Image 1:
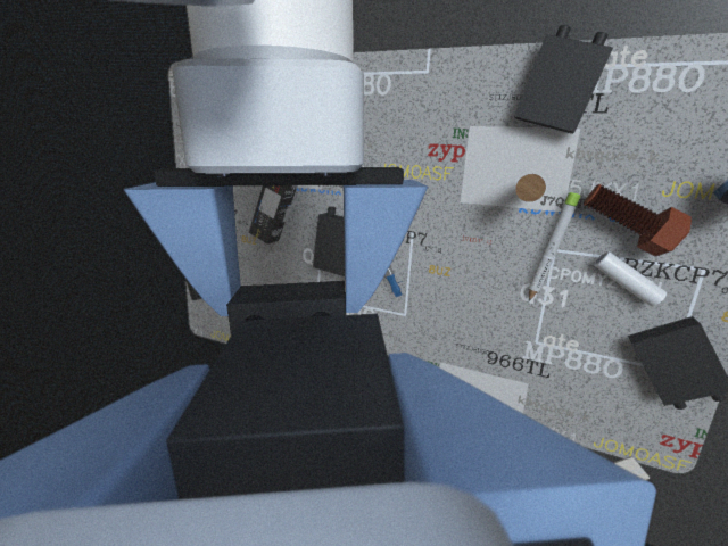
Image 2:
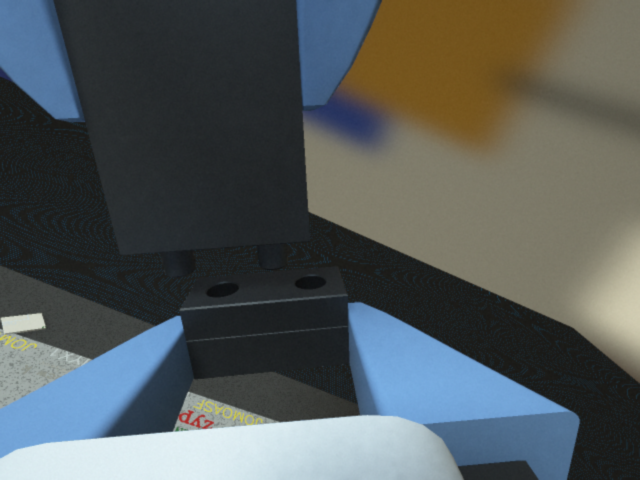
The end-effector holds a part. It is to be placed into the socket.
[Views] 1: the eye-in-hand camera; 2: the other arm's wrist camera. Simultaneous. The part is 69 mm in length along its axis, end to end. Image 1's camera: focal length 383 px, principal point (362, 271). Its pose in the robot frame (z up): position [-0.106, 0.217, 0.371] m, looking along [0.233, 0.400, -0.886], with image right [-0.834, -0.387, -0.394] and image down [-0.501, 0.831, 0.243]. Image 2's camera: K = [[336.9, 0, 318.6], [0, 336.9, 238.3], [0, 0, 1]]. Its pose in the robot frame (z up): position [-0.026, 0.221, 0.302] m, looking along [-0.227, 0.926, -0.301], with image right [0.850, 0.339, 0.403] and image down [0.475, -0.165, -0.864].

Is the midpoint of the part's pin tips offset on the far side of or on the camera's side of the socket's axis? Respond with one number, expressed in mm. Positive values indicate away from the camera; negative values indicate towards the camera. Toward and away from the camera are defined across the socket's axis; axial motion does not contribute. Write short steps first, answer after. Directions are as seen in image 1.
Image 1: tip at (313, 327), socket at (288, 325)
Image 2: tip at (227, 268), socket at (266, 285)
Let g be the gap along the axis, d the offset away from image 1's camera, and s the offset to the right in image 1
s ≈ 9.5 mm
In image 1 it looks -1.5 mm out along the axis: 0.42 g + 0.9 d - 0.07 s = -1.5
In image 2 it looks 6.3 mm out along the axis: 0.89 g + 0.41 d + 0.17 s = 6.3
Solving: g = 7.3 mm, d = -4.3 mm
Answer: -4.3

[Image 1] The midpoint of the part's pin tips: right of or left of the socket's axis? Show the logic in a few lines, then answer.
Tip at (313, 327), socket at (288, 325)
Gap along the axis ≈ 7.3 mm
Pushed straight in, it lands at (314, 320)
Its miss has a component of 24.2 px right
Scale that way ≈ 2.54 px/mm
Offset = 24.2 / 2.54 = 9.5 mm
Answer: right

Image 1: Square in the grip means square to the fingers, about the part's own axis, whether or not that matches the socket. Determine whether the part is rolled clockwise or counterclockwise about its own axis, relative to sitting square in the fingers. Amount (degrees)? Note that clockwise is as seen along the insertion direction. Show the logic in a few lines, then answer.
Across its tip, its midline runs from (267, 330) to (358, 325)
Square in the fingers, that would run from (267, 330) to (358, 325)
So it's rolled about 0°
Answer: 0°

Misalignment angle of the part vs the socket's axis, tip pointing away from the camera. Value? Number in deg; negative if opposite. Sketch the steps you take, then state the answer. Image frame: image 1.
Tip at (313, 327)
50 mm back along its center line: (299, 410)
If it were straight, that would be at (300, 410)
The difference has a component of 0.5 px away from the camera
At about 3.41 px/mm, that's 0.5 / 3.41 = 0.1 mm
Its tail end leans asin(0.1 / 50) = 0° that way
Answer: 0

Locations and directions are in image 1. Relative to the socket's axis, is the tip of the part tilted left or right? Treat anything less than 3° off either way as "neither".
neither
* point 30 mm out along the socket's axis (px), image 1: (276, 363)
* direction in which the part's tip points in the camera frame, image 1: [-0.06, -0.28, 0.96]
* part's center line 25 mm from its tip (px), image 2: (214, 181)
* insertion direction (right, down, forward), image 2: [0.05, 0.94, 0.34]
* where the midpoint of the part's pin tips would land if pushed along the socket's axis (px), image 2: (231, 290)
